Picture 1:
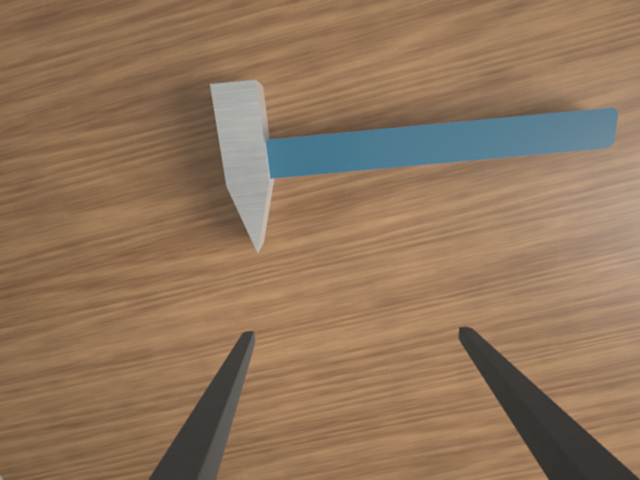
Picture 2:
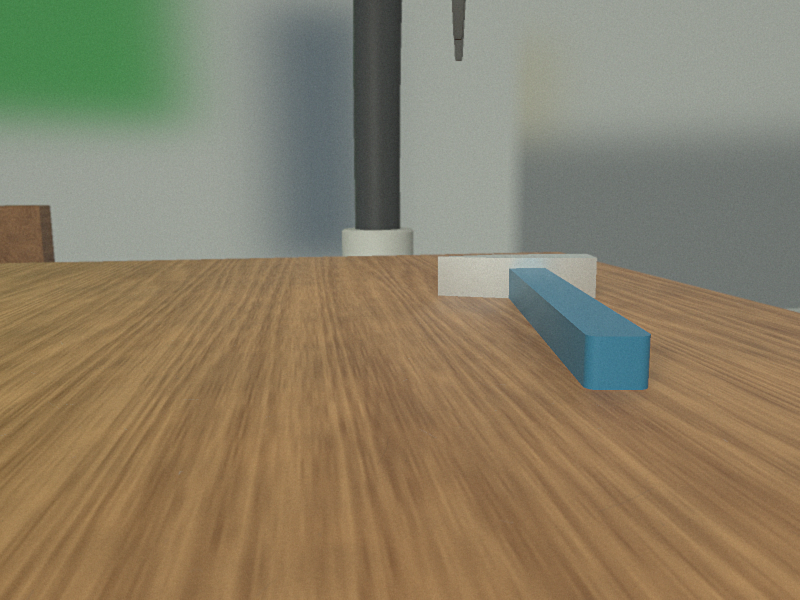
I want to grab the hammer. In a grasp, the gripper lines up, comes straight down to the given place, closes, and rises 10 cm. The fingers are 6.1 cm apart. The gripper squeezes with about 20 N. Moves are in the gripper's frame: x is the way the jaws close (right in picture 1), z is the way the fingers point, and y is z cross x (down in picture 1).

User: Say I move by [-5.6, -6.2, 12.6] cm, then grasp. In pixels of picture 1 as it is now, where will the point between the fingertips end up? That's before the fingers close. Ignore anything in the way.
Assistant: [242, 130]

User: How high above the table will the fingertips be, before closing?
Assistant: 2.2 cm

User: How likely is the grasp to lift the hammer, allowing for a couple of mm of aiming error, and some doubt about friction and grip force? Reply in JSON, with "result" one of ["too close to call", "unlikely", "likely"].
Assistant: {"result": "likely"}

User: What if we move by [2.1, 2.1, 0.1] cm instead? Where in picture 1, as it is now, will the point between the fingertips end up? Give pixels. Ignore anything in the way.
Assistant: [420, 389]

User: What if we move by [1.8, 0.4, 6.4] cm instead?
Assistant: [381, 269]

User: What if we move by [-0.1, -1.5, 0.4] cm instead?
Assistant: [350, 282]

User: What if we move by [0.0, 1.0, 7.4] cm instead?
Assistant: [341, 275]

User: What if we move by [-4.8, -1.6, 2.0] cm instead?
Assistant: [210, 263]

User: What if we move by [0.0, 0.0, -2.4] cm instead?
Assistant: [367, 388]

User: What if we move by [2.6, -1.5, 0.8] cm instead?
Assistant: [439, 274]

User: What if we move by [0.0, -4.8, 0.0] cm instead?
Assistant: [357, 172]
